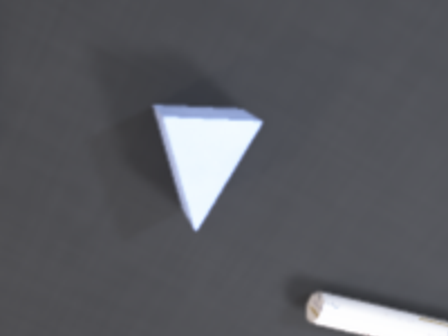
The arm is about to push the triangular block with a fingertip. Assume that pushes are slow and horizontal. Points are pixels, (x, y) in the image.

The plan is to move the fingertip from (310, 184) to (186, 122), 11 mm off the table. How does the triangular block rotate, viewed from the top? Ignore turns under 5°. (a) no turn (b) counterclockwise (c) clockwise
b
